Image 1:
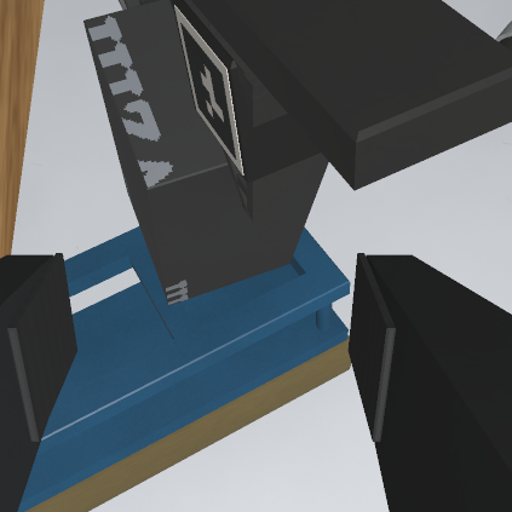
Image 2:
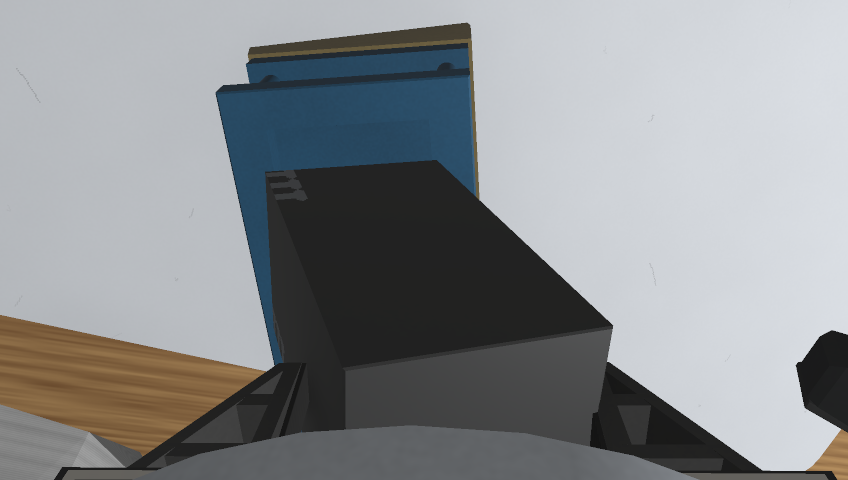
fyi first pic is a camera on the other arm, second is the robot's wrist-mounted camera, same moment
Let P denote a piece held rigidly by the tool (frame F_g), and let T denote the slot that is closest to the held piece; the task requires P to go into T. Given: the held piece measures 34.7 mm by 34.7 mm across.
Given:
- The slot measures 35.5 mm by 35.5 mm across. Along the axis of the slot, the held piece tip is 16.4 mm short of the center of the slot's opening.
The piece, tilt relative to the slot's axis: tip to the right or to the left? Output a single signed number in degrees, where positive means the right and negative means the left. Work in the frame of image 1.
-6
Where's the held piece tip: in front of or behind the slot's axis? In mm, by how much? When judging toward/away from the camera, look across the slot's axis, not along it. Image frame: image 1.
in front, 1.8 mm
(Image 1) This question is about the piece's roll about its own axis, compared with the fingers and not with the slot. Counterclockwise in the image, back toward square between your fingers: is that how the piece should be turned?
Yes
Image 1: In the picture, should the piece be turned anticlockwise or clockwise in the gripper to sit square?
anticlockwise
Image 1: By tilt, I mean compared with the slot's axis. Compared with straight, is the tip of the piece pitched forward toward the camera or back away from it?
The tip is pitched back away from the camera.
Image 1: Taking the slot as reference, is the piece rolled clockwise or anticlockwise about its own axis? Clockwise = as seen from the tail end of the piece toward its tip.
clockwise
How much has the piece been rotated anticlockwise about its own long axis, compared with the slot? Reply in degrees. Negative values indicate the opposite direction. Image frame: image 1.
-7
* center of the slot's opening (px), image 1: [224, 259]
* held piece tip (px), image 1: [208, 228]
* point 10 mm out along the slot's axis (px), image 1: [219, 236]
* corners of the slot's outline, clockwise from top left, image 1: [147, 246], [248, 198], [306, 272], [196, 328]
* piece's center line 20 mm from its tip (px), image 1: [208, 195]
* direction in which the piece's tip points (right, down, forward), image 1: [-0.06, 0.28, 0.96]
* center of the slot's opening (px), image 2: [356, 199]
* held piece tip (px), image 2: [353, 244]
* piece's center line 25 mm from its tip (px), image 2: [386, 302]
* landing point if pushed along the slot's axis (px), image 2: [363, 210]
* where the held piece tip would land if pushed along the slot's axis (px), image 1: [217, 265]
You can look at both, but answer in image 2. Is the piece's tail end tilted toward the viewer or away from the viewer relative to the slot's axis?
toward
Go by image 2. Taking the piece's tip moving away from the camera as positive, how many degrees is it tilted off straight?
8°
